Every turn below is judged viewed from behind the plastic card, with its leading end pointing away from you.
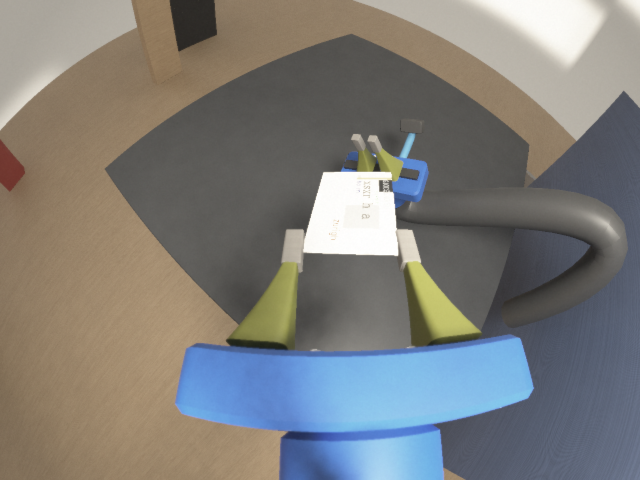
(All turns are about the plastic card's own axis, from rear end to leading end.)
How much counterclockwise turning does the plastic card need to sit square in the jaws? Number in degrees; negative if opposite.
-6
